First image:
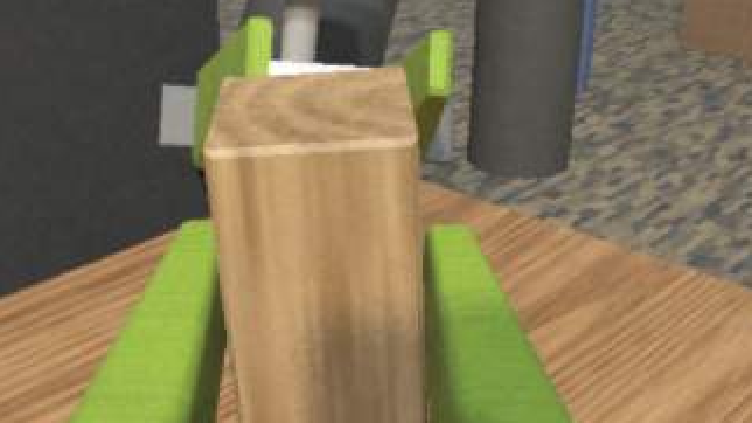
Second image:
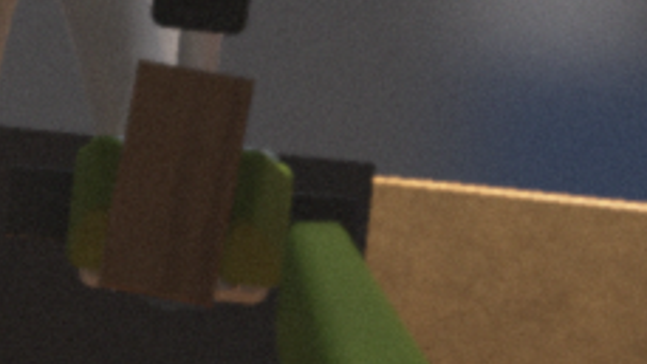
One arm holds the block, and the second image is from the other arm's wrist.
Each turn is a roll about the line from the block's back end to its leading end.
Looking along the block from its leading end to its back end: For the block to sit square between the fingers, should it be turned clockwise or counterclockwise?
counterclockwise

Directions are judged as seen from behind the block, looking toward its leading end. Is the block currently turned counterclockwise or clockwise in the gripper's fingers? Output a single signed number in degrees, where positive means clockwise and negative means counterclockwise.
-4.8

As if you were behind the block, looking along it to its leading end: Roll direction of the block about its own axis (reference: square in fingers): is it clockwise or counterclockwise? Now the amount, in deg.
4.8° counterclockwise

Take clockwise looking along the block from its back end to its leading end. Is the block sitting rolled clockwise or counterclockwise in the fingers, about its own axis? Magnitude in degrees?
4.8° counterclockwise
